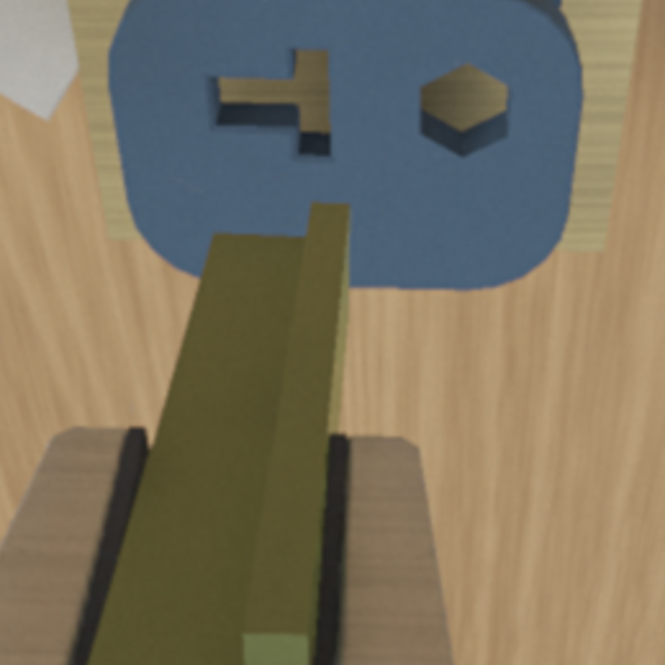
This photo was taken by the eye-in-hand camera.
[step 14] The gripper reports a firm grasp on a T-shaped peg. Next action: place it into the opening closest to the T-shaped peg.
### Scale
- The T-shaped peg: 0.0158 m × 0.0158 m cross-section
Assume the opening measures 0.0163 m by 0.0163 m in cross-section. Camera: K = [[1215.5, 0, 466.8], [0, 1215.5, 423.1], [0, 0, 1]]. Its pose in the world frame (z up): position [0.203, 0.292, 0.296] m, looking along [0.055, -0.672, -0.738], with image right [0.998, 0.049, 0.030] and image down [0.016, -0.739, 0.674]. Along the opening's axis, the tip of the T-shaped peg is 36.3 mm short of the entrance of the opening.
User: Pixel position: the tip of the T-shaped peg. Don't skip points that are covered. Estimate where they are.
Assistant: x=282, y=261
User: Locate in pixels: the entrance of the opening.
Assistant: x=271, y=105
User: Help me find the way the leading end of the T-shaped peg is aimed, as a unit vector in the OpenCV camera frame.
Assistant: [-0.03, -0.59, 0.80]
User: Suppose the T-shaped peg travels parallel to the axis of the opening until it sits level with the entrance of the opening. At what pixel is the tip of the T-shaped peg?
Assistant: x=303, y=112
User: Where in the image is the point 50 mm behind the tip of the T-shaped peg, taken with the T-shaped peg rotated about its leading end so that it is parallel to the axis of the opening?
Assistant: x=235, y=588
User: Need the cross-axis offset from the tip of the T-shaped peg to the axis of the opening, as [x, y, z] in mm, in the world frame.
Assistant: [-4.5, 0.9, 0.0]
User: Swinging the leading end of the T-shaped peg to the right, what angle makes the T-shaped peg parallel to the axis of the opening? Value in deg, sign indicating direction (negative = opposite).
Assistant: -1
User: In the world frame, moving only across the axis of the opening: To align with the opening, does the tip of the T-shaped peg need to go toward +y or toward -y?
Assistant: +y
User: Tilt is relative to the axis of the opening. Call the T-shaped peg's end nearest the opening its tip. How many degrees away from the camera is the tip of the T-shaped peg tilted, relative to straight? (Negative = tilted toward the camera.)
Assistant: 6°
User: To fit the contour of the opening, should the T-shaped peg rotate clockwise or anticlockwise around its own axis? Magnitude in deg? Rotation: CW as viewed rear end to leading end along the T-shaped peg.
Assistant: anticlockwise, 1°
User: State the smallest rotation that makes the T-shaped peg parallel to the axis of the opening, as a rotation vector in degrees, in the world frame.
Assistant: [6, 0, 0]
